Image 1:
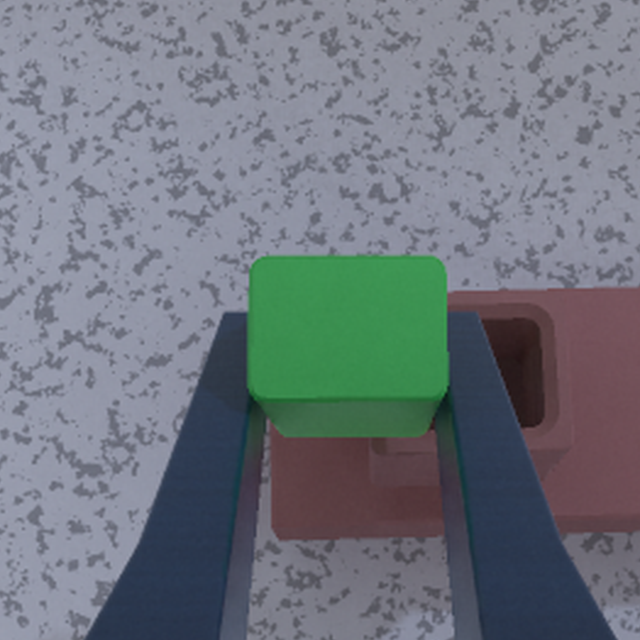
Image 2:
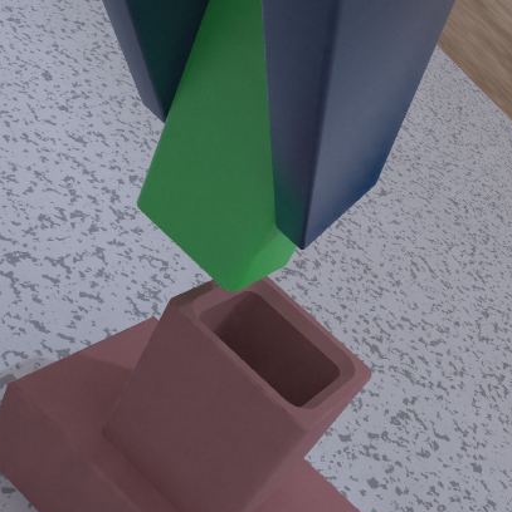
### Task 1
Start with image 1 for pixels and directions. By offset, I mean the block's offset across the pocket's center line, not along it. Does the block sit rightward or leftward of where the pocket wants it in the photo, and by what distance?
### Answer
Leftward, 18.6 mm

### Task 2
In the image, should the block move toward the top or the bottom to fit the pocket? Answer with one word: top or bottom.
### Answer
top

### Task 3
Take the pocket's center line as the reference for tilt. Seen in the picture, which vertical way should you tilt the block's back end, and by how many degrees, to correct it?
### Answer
Up, 5°

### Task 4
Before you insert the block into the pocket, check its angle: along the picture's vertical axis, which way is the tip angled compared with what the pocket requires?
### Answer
Up

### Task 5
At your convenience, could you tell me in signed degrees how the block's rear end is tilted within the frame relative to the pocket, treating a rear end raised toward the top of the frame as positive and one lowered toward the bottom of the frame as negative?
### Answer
-5°
